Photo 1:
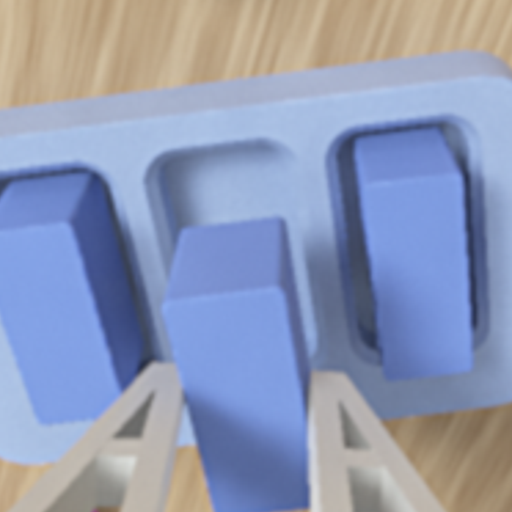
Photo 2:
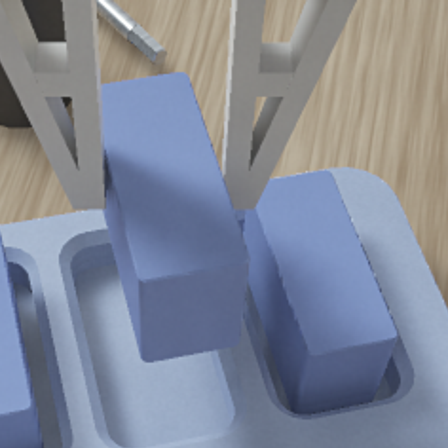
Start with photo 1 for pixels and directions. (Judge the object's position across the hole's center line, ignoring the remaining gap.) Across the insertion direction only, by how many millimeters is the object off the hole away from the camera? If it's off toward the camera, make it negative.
-0.8 mm
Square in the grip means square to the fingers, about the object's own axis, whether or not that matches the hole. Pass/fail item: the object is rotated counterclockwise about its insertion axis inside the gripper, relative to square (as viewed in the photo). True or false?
True
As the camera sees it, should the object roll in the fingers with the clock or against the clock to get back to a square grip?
with the clock
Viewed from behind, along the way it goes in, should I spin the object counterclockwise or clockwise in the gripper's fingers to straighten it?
clockwise
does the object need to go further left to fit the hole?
yes
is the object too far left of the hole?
no
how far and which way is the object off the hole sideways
2.9 mm right
